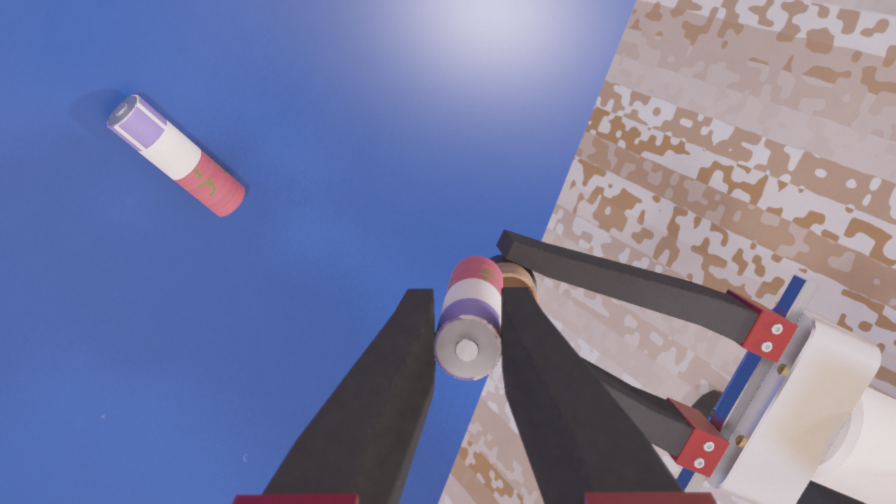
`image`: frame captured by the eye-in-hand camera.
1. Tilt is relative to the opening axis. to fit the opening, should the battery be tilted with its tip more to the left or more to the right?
left
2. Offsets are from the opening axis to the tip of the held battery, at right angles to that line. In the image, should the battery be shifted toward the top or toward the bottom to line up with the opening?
Toward the bottom
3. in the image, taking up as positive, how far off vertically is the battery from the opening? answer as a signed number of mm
+10.1 mm
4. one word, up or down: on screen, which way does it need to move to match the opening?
down
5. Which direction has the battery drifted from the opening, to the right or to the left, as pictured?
It has drifted to the left.
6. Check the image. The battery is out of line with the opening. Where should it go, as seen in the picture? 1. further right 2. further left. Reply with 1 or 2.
1
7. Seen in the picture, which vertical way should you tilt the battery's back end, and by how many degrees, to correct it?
Up, 4°
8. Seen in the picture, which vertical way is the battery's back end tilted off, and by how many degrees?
Down, 4°
